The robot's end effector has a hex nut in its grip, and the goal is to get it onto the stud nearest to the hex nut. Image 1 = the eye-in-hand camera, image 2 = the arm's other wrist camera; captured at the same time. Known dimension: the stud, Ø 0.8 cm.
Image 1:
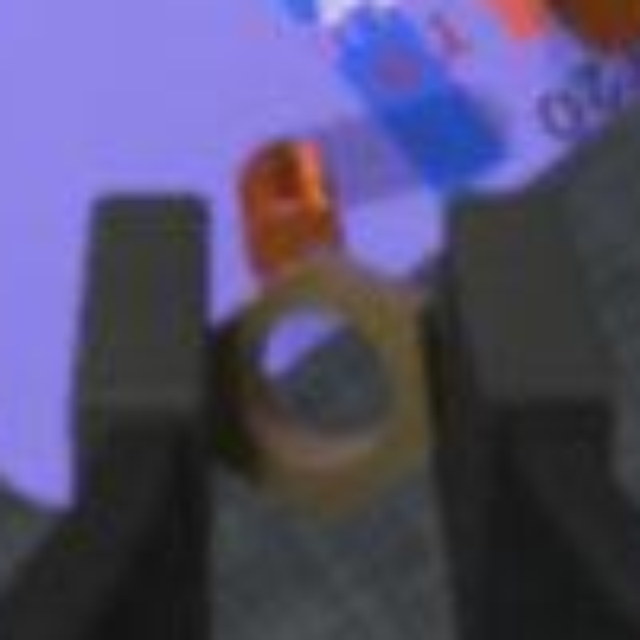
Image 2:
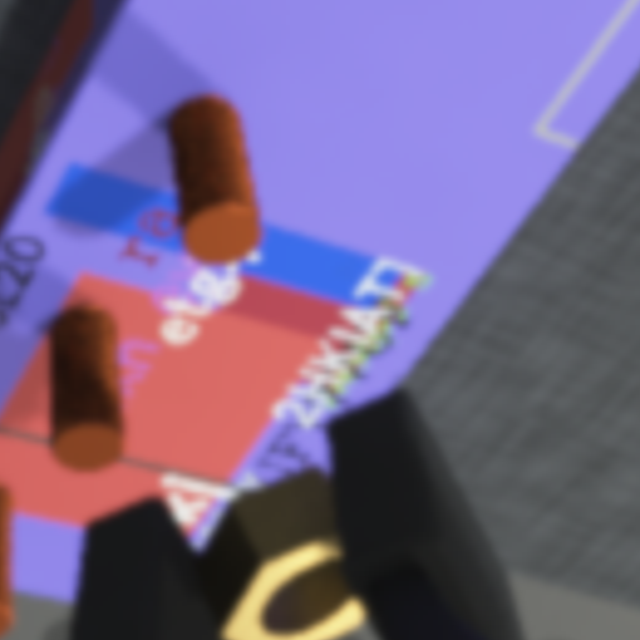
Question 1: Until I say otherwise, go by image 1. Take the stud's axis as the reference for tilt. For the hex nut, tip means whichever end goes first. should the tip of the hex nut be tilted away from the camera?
no
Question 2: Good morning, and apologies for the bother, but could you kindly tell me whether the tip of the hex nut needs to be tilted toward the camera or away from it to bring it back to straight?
Toward
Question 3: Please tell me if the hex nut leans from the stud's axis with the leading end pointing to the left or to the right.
Right
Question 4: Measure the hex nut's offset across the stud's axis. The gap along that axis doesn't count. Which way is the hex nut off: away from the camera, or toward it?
toward
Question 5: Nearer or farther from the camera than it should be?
nearer
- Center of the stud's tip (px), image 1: (295, 252)
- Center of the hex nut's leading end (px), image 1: (337, 364)
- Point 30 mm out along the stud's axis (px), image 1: (324, 417)
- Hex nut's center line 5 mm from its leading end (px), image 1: (321, 384)
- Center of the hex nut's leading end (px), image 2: (274, 528)
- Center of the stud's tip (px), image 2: (222, 237)
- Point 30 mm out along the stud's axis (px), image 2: (262, 493)
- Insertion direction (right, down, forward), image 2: [-0.13, -0.59, 0.79]
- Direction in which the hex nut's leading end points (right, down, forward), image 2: [-0.43, -0.56, 0.71]
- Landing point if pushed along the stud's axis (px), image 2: (231, 265)
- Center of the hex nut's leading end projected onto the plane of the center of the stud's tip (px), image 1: (305, 206)
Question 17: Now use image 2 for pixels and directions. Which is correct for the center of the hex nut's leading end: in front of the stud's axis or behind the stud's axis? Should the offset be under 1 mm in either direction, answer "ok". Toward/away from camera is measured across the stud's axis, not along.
Behind
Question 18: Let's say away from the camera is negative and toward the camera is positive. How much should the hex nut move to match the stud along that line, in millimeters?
+4 mm
